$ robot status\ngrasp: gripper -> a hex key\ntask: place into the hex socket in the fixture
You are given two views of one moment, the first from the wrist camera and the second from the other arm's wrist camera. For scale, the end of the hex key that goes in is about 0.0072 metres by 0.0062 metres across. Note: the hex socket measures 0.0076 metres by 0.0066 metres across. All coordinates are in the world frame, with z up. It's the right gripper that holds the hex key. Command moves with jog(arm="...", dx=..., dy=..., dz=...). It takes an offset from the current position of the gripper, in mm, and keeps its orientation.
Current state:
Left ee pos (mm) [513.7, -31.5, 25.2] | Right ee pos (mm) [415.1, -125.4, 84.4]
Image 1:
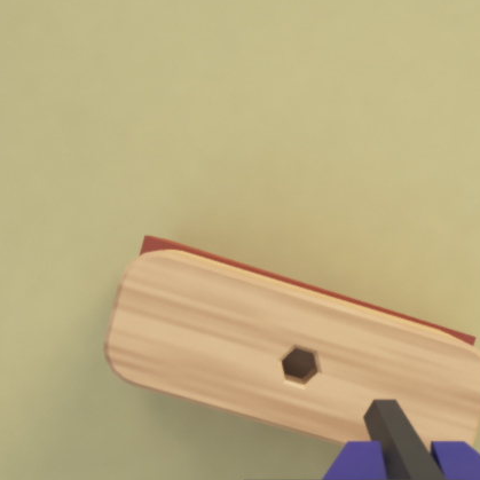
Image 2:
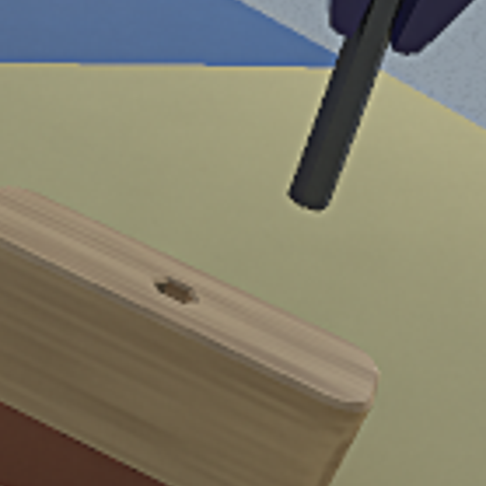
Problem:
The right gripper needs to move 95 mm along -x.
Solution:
jog(arm="right", dx=-95.0, dy=0.0, dz=0.0)
